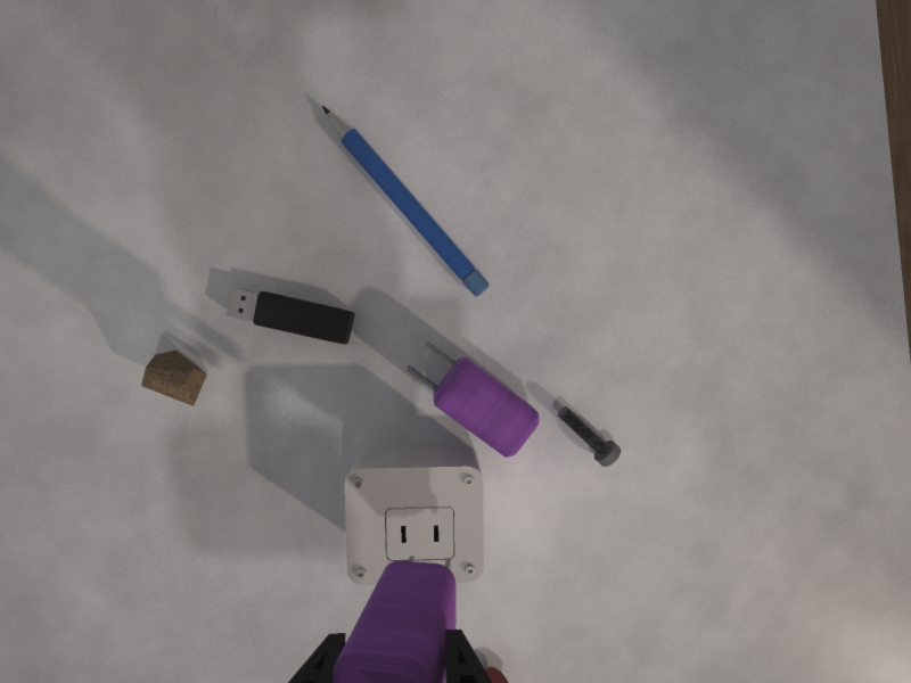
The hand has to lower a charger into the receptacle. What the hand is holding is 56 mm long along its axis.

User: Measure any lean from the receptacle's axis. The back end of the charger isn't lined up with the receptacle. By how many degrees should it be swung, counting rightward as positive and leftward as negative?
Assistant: +10°
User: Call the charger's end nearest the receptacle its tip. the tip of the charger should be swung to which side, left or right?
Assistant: left
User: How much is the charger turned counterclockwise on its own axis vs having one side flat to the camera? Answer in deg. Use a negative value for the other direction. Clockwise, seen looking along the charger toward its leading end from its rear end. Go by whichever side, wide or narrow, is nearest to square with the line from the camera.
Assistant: 19
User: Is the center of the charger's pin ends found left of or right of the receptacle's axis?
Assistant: right
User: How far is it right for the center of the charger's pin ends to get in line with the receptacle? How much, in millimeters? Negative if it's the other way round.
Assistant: -4.7
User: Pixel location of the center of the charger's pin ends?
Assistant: [430, 565]
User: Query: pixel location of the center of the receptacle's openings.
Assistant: [419, 533]
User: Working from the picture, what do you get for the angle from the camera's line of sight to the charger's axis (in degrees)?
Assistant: 33
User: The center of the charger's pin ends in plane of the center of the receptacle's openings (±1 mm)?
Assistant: no
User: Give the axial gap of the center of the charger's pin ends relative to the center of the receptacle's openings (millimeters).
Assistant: 21.1
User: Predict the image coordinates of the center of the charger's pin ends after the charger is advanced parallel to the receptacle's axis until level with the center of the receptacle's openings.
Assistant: [432, 534]
